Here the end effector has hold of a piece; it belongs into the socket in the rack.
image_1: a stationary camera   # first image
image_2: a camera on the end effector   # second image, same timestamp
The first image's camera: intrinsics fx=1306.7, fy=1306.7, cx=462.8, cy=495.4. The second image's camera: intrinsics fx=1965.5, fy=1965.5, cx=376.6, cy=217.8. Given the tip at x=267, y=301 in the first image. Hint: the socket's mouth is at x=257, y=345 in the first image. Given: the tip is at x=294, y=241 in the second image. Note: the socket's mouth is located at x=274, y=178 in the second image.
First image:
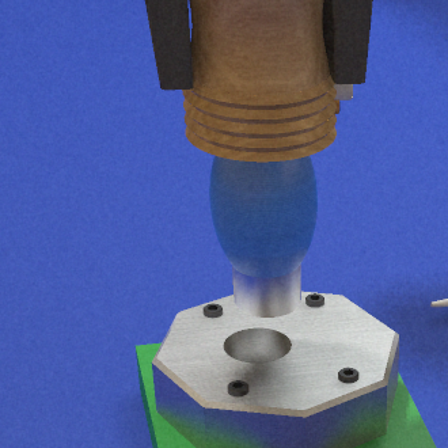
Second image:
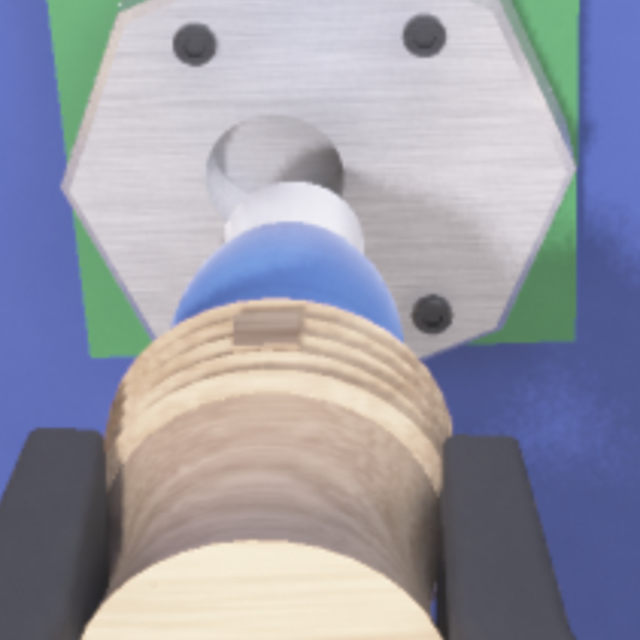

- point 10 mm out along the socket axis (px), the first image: x=255, y=306
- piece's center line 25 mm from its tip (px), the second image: x=285, y=363
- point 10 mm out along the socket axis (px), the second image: x=271, y=219
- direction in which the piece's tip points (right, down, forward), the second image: [-0.01, -0.45, 0.89]
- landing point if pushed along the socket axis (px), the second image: x=297, y=191
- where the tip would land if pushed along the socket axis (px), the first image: x=269, y=347

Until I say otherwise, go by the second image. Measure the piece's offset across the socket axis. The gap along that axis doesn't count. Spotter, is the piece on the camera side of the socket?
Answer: No

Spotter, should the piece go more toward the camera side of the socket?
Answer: Yes

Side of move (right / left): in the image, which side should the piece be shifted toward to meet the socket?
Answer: Left

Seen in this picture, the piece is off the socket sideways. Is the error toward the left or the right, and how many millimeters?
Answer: Toward the right, 2.6 mm
